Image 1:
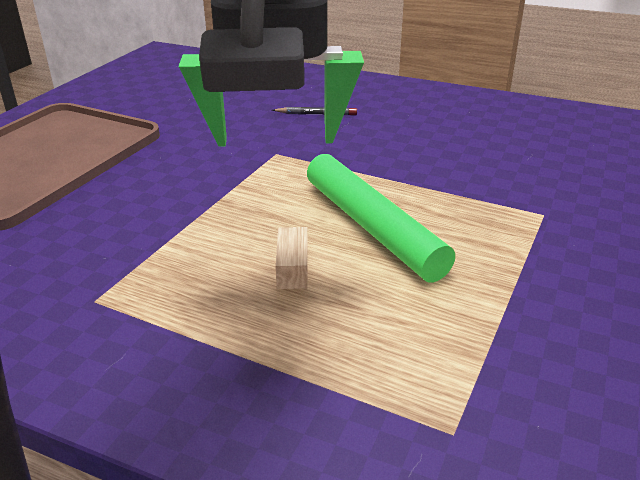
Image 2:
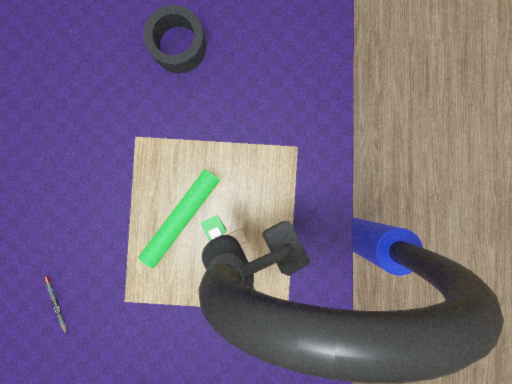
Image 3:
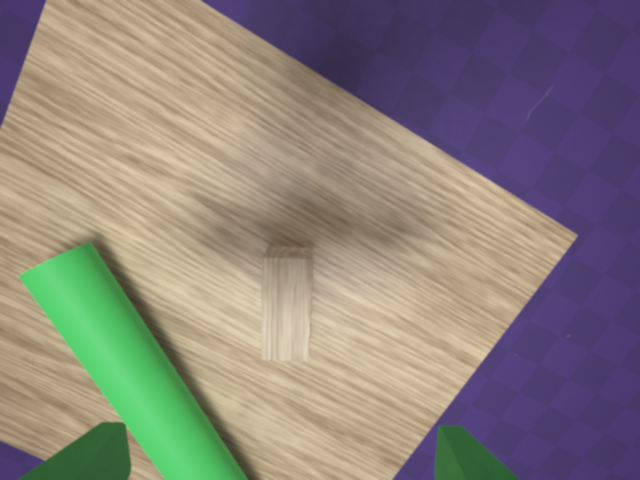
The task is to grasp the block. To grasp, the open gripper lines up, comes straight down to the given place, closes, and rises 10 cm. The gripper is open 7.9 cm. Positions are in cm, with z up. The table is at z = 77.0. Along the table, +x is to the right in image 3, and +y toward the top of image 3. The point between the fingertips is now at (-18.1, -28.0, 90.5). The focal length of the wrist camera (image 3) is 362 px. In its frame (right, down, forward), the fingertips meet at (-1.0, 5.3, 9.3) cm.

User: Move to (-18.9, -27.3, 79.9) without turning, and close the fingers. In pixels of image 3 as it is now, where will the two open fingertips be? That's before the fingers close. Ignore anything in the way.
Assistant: (214, 281) and (361, 282)

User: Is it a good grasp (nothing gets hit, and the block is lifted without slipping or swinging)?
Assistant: No
